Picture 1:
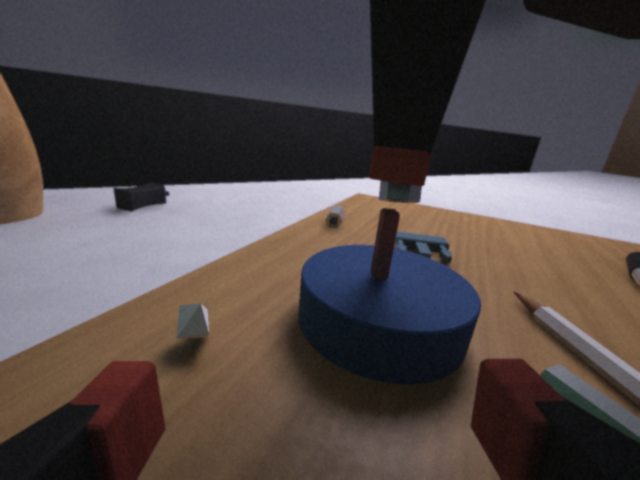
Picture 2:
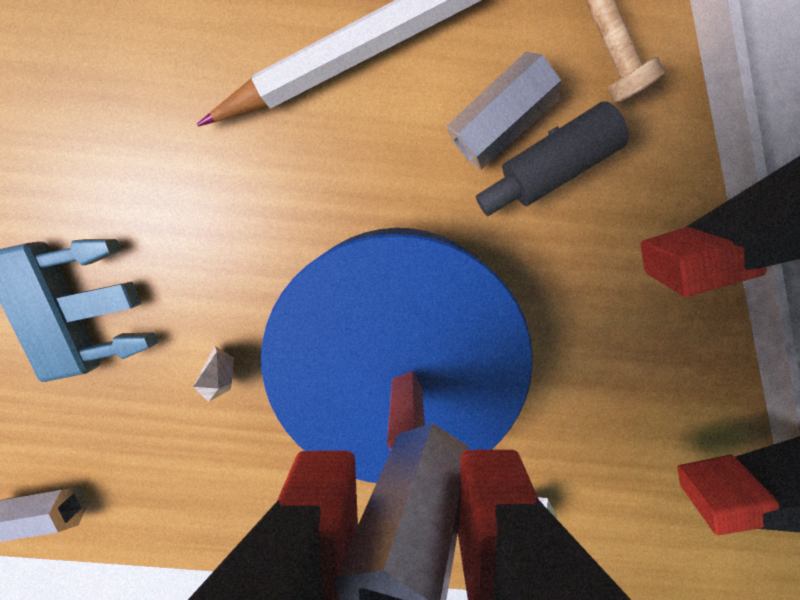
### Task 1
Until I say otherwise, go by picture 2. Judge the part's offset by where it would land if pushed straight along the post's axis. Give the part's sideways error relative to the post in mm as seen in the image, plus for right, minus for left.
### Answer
+4.8 mm

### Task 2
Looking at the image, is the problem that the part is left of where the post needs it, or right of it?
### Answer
It's right of it.

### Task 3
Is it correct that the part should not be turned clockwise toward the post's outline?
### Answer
Yes

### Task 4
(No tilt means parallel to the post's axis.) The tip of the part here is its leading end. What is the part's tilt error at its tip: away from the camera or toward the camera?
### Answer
The tip is off by 5° toward the camera.

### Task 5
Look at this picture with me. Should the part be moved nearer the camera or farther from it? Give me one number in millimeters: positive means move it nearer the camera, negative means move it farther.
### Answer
-2.6 mm

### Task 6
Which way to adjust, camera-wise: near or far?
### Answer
Far.

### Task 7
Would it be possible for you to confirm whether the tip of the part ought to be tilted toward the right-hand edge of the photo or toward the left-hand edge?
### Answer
It ought to be tilted toward the left-hand edge.

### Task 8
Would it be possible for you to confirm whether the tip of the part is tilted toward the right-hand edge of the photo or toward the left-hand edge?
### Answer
It is tilted toward the right-hand edge.
